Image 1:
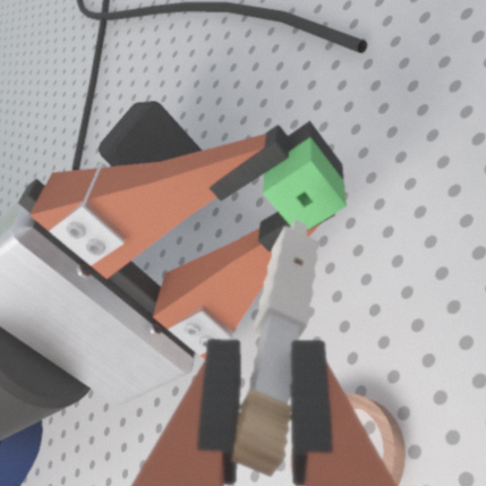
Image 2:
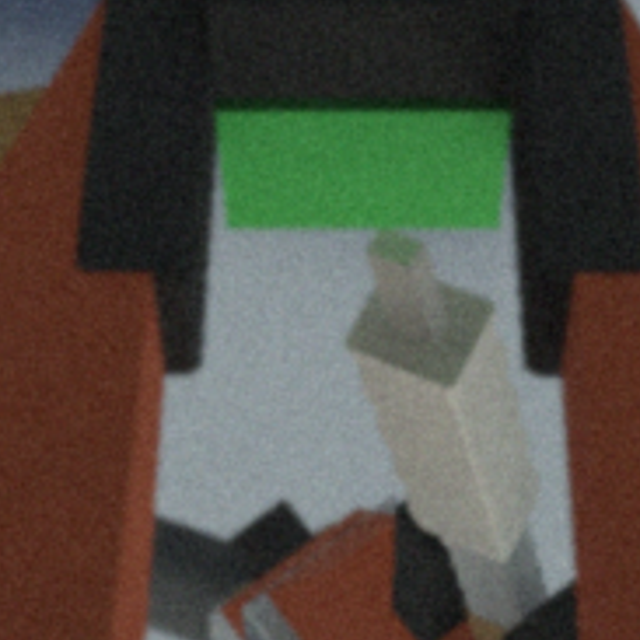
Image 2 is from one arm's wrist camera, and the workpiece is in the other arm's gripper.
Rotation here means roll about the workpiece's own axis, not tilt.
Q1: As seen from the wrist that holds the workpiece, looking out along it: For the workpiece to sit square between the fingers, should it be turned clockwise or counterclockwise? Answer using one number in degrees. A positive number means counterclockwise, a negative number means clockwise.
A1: 25
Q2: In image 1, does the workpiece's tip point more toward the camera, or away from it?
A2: away
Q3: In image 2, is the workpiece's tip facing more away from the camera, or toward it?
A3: toward
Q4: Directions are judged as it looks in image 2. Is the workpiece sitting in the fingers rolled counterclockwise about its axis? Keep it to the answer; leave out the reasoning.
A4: yes
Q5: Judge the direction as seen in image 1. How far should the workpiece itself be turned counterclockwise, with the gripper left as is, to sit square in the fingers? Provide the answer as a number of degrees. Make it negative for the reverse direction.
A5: 25
